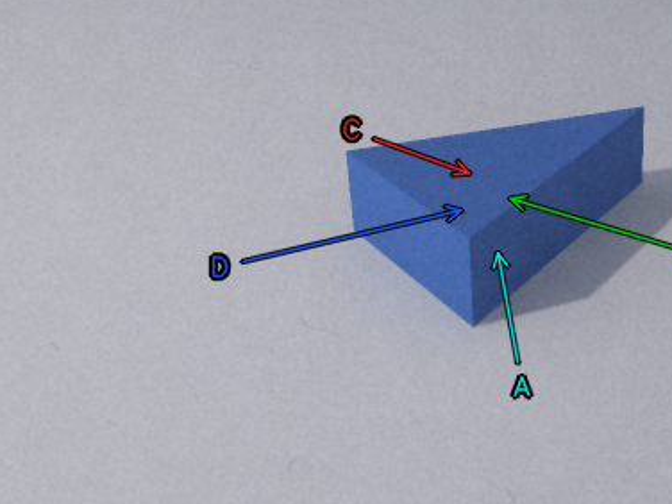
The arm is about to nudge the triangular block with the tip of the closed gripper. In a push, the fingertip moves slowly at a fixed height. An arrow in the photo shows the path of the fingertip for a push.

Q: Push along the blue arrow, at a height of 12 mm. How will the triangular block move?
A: It slides along with almost no turn.
